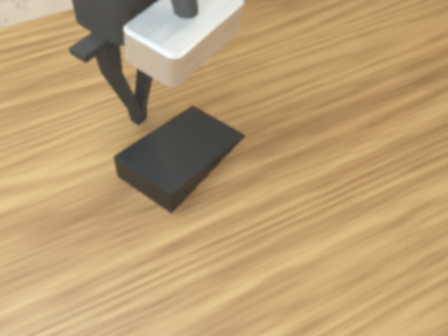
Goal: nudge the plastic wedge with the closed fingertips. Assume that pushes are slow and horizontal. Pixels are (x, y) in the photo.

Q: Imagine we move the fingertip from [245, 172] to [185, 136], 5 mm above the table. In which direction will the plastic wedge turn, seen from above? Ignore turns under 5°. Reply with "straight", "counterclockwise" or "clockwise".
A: counterclockwise

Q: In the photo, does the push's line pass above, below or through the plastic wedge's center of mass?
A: Above it

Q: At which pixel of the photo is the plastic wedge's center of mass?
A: [172, 159]
